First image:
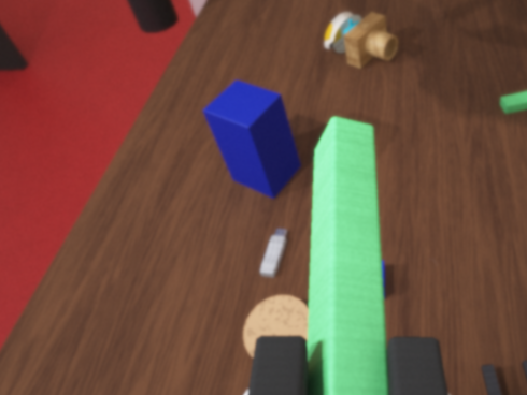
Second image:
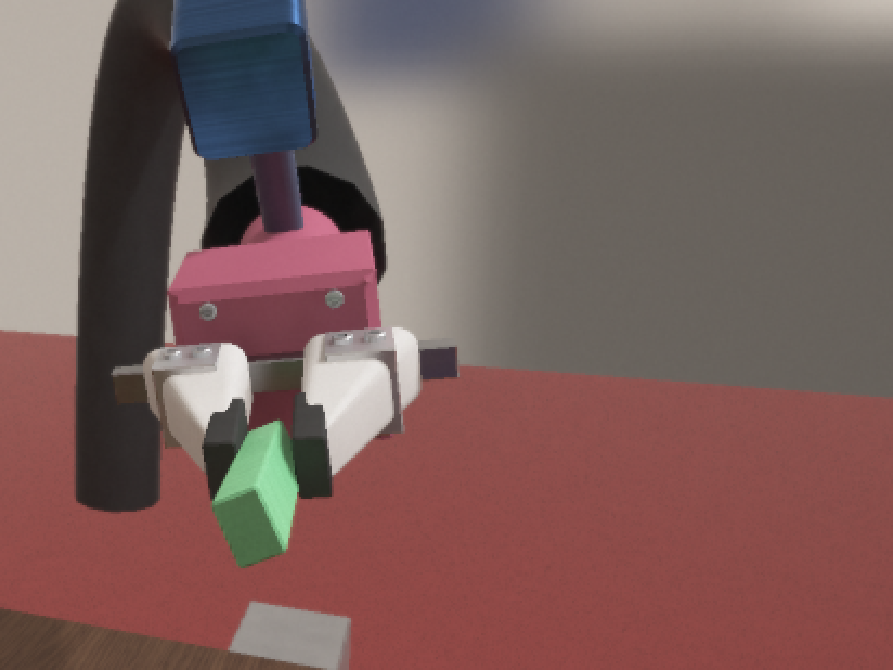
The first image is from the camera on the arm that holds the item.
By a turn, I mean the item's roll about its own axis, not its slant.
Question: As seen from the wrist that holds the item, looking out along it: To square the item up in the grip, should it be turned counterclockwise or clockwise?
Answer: Counterclockwise

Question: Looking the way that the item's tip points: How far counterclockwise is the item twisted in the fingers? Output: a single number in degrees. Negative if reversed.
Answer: -18

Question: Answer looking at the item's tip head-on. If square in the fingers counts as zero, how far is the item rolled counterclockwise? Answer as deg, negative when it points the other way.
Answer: 18

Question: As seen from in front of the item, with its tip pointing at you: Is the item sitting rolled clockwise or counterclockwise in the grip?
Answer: Counterclockwise
